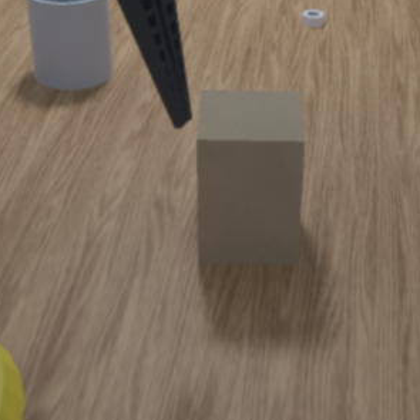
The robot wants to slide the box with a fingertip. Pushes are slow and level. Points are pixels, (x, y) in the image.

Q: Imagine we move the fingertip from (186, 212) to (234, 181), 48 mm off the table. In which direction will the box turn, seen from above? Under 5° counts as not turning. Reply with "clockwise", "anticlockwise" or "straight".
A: clockwise
